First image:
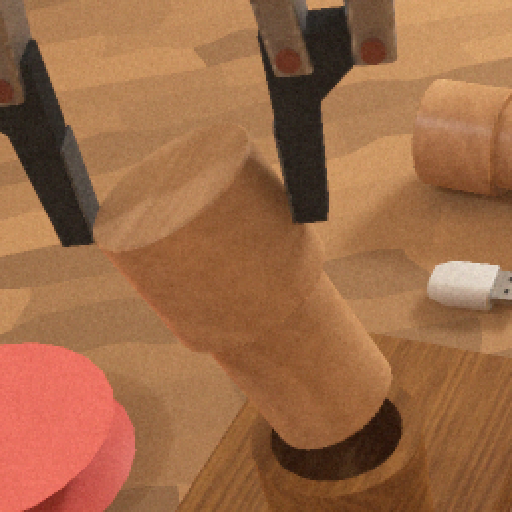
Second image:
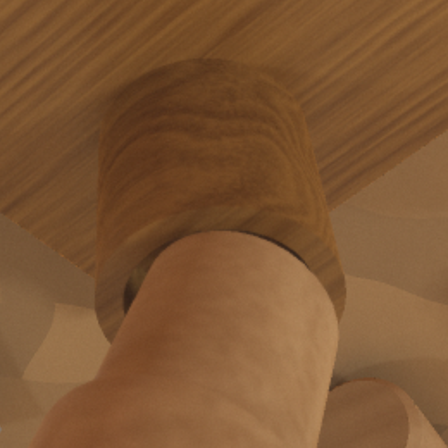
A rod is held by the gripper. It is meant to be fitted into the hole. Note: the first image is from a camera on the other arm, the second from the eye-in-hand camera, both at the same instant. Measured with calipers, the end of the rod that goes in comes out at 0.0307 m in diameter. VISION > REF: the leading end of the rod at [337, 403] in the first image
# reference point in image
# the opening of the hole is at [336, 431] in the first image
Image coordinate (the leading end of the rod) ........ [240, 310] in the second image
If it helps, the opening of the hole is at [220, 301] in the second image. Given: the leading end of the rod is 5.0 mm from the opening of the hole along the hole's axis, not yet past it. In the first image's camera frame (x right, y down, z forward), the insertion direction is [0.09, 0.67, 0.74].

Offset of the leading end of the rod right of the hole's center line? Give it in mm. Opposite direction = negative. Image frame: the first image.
1.7

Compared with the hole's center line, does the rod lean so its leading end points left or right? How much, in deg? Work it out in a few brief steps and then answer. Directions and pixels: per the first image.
Leading end at [337, 403]
50 mm back along its center line: [218, 247]
If it were straight, that would be at [301, 230]
The difference has a component of 86.2 px left
At about 4.9 px/mm, that's 86.2 / 4.9 = 17.6 mm
Its back end leans asin(17.6 / 50) = 21° that way, so its leading end points right
Final answer: 21 deg right

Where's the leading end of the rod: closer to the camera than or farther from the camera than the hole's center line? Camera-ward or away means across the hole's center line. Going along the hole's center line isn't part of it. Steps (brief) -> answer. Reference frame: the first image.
The first image: leading end at [337, 403], hole at [336, 431]
The second image: leading end at [240, 310], hole at [220, 301]
Let g be the gap along the axis, d the offset away from the first image's camera, and s the offset to the right in the first image
s ≈ 1.7 mm
In the first image it looks 6.4 mm out along the axis: 0.71 g + 0.71 d = 6.4
In the second image it looks 1.5 mm out along the axis: 0.74 g - 0.63 d + 0.23 s = 1.5
Solving: g = 5.0 mm, d = 4.1 mm
Final answer: Farther

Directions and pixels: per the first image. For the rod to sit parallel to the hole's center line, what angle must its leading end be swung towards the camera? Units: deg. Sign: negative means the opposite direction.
-5

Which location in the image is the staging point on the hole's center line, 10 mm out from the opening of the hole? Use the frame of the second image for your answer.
[225, 352]

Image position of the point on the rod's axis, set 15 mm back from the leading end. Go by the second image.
[217, 375]

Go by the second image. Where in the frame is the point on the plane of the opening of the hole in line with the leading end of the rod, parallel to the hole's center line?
[237, 285]

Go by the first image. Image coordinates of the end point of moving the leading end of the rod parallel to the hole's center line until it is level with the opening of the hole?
[340, 418]
